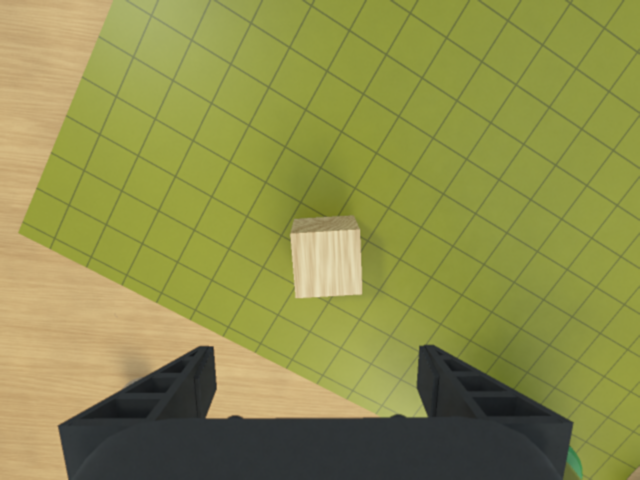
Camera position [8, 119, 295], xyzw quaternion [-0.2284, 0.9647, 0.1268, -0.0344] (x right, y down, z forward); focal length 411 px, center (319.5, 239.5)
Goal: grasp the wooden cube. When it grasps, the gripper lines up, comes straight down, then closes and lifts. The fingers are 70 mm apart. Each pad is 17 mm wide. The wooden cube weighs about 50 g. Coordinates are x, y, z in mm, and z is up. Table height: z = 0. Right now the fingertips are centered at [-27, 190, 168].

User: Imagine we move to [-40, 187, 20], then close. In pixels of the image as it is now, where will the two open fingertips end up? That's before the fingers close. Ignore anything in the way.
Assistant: [284, 252] and [384, 252]

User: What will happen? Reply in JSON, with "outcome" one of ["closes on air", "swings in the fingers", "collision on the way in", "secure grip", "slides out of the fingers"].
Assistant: {"outcome": "secure grip"}

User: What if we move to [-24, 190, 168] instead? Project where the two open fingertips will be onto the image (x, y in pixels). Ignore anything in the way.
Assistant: [206, 363] and [408, 362]
